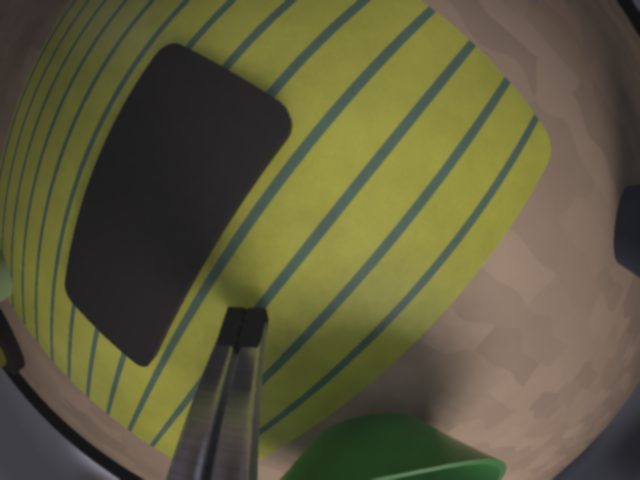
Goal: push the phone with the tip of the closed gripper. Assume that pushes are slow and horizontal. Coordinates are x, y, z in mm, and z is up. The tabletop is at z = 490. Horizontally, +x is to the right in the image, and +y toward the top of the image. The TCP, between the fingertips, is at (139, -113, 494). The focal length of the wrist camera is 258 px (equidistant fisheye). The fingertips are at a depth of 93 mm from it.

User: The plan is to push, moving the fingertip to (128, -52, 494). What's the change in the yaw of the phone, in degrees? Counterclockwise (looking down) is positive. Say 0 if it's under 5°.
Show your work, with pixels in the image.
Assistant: The push goes from (248, 313) to (209, 148).
In the image, it goes mostly up.
The center of mass is at (137, 224).
The push's line passes right of the center of mass.
Pushing up, right of the center of mass, turns it counterclockwise.
Answer: 20
